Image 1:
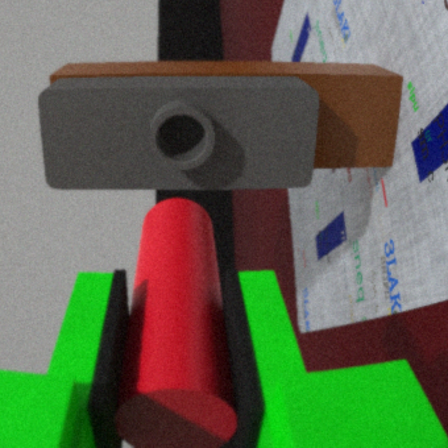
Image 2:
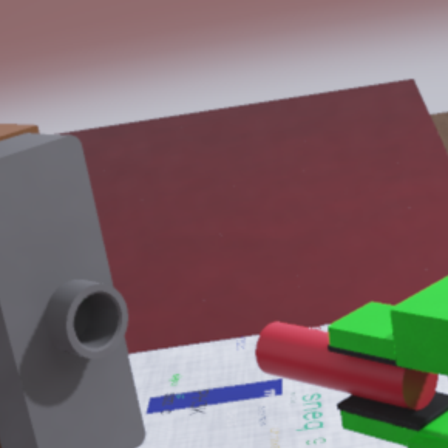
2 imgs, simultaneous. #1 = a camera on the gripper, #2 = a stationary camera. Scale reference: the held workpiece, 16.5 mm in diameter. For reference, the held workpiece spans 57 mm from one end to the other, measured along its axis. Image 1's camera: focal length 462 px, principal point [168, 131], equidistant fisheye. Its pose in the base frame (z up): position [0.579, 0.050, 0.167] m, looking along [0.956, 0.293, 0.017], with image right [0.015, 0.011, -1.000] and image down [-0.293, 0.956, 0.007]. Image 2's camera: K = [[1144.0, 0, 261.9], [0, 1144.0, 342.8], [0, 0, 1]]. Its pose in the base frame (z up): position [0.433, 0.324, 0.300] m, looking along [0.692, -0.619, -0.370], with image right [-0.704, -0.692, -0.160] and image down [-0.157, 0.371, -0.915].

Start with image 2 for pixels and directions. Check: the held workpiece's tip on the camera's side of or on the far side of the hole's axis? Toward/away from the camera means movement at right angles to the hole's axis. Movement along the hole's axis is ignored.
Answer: Far side

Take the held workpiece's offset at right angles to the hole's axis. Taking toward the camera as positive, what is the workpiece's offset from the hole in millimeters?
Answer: -3.1 mm

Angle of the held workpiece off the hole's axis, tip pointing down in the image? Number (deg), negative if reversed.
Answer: 0

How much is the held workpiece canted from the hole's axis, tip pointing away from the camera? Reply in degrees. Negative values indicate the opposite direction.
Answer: 0

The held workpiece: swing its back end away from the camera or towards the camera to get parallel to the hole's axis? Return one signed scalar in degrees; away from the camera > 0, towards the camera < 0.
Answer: 0

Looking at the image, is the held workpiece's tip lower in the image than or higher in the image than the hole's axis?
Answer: Higher

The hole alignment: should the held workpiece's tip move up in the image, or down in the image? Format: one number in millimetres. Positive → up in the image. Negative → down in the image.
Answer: -4.4
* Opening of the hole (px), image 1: [181, 139]
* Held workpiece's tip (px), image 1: [177, 229]
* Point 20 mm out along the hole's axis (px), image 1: [182, 155]
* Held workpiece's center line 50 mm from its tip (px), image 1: [175, 391]
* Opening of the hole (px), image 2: [98, 321]
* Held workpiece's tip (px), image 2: [274, 348]
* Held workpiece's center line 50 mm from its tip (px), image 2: [401, 376]
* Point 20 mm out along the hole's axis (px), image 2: [132, 329]
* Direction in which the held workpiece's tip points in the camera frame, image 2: [-0.71, -0.15, 0.69]
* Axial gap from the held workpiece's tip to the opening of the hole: 84.4 mm
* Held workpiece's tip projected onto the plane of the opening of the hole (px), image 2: [107, 311]
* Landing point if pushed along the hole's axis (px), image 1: [176, 127]

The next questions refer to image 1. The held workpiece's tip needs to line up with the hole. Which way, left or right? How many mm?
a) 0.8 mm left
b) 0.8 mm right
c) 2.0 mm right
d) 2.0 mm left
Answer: c

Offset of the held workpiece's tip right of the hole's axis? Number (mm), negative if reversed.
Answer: -2.0
